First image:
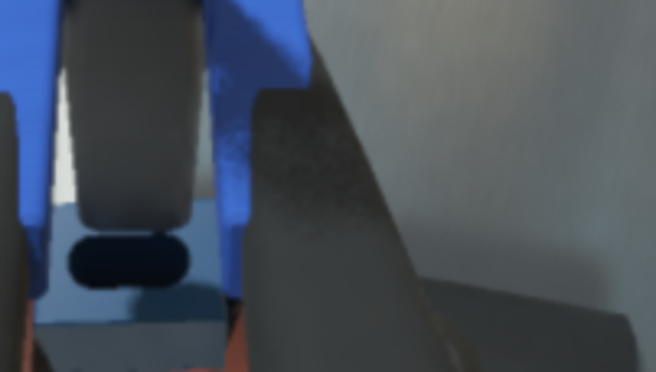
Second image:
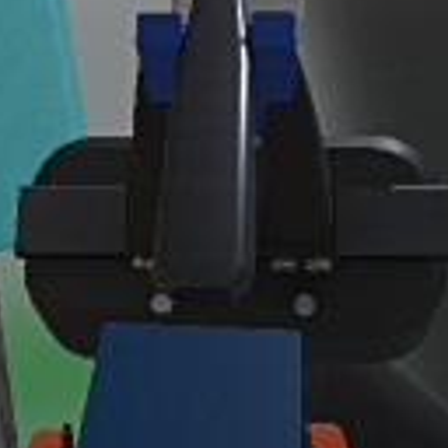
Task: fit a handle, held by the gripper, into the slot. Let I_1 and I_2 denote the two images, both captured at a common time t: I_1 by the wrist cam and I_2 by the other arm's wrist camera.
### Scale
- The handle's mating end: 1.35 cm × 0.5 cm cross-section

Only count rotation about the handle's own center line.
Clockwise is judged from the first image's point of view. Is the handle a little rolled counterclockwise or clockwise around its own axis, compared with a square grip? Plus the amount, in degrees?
0°
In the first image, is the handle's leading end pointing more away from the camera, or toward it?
away
